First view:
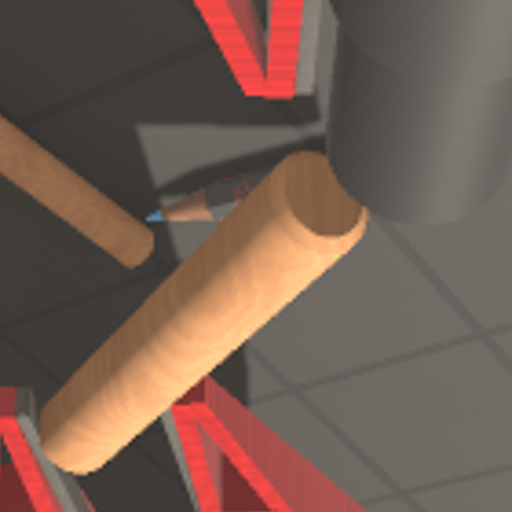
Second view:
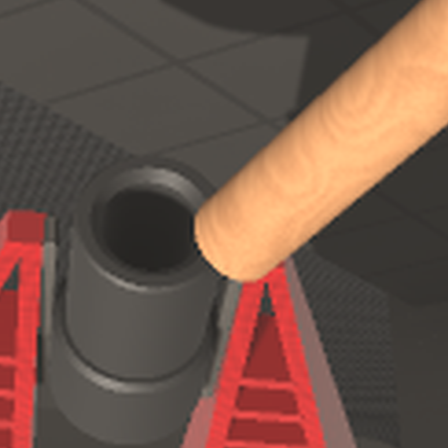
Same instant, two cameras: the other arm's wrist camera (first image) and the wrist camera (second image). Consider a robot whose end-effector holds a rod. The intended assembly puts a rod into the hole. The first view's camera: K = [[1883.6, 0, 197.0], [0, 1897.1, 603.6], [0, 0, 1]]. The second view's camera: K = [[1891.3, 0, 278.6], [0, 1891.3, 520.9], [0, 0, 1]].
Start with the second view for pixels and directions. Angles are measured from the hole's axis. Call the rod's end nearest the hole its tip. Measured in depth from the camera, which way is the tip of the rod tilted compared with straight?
Toward the camera
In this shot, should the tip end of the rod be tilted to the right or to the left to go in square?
It should be tilted to the right.
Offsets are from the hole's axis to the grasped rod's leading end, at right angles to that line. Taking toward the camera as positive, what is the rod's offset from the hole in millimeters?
2.4 mm
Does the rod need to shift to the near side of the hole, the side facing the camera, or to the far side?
far
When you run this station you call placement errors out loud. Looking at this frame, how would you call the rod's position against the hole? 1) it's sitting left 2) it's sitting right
2
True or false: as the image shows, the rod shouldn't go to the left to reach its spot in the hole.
False
